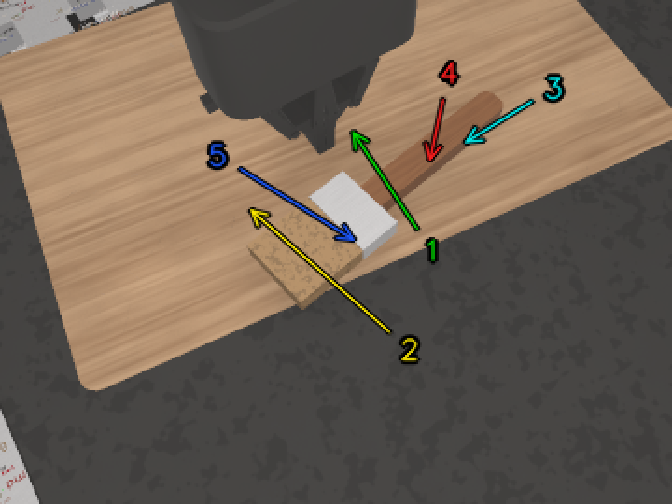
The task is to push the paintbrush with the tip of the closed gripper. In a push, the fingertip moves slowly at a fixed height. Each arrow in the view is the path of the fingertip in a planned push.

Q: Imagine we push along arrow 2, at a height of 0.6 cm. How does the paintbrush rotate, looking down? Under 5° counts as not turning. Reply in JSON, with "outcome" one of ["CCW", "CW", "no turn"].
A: {"outcome": "CW"}
